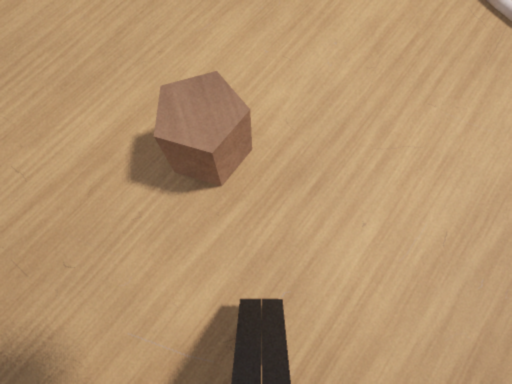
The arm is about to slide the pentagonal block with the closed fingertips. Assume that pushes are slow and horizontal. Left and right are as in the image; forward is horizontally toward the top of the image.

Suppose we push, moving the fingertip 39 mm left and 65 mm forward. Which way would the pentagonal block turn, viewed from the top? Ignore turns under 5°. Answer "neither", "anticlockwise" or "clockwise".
clockwise
